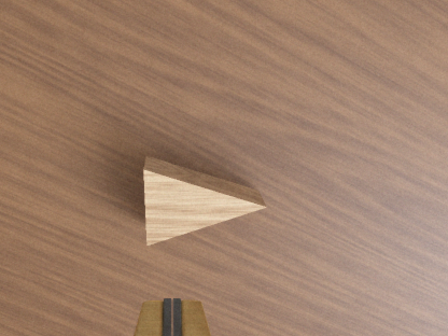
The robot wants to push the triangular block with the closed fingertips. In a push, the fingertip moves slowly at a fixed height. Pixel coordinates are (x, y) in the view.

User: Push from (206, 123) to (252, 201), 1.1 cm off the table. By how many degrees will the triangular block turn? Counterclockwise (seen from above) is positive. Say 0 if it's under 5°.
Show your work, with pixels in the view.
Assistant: In the view, it goes mostly down.
The center of mass is at (185, 199).
The push's line passes right of the center of mass.
Pushing down, right of the center of mass, turns it clockwise.
Answer: -18
